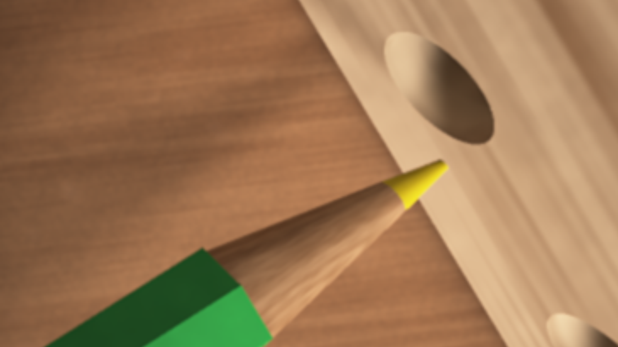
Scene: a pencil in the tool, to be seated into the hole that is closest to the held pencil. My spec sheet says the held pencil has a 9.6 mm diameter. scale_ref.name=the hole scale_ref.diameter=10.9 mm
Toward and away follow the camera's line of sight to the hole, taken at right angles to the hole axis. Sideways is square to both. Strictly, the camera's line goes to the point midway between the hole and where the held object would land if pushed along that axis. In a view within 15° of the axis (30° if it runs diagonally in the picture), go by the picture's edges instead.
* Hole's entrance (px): (436, 88)
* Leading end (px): (443, 164)
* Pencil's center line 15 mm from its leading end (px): (291, 260)
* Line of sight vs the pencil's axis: 64.9°
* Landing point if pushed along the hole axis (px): (471, 146)
